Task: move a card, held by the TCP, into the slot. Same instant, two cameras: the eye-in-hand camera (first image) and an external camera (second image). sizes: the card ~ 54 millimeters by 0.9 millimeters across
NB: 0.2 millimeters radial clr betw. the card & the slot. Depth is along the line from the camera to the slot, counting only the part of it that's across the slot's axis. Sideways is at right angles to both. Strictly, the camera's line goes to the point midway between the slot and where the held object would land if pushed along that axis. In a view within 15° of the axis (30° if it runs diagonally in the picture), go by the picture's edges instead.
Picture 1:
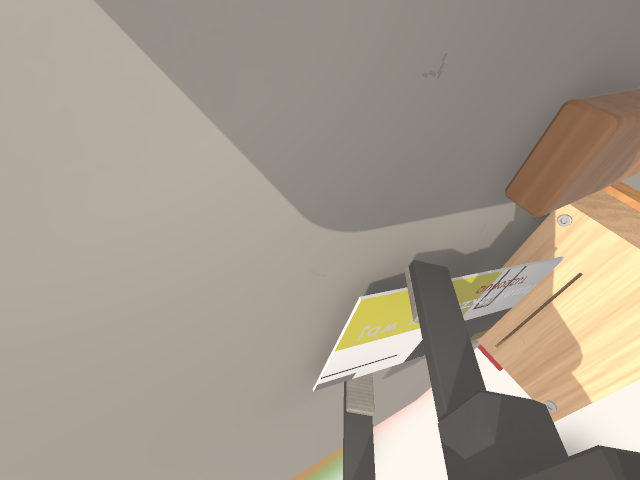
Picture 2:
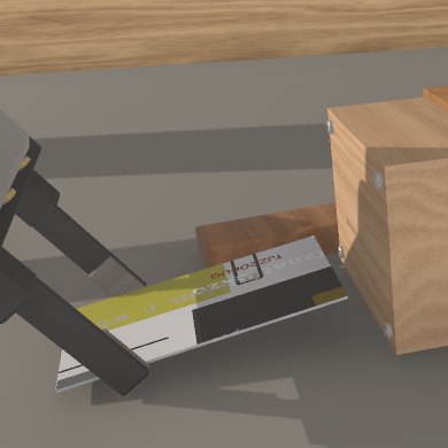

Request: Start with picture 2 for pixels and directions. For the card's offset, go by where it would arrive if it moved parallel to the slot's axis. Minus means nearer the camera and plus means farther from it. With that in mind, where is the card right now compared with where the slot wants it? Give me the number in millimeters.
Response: +8.2 mm
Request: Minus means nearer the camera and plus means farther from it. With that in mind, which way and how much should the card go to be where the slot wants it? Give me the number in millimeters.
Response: -8.2 mm
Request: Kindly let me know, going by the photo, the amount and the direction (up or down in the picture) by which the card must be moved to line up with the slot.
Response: Up, 3.6 mm
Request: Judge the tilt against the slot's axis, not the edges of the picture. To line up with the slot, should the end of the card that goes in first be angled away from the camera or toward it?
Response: away
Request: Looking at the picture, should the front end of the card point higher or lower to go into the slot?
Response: lower
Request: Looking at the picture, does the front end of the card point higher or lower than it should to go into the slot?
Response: higher
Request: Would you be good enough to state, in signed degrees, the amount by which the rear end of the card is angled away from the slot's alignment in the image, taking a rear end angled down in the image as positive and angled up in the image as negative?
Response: +9°
